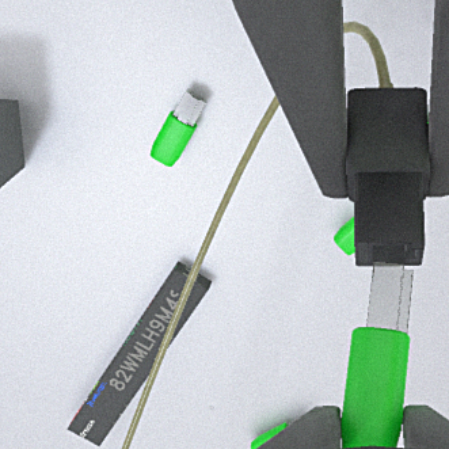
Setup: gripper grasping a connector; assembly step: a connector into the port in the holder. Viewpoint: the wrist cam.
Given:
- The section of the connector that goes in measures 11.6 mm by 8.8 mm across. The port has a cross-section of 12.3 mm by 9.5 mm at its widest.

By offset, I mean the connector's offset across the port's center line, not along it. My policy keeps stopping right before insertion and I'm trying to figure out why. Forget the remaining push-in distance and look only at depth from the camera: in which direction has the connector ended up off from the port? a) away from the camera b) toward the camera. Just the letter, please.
a
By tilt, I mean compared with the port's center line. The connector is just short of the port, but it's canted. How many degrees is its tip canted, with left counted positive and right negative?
-7°
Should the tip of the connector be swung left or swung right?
It should be swung left.
